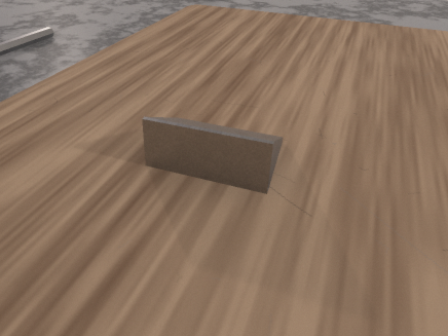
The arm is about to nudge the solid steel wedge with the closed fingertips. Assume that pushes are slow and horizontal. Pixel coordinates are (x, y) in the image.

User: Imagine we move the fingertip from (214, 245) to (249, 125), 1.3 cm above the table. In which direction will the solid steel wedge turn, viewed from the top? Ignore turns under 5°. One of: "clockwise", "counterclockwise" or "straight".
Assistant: counterclockwise
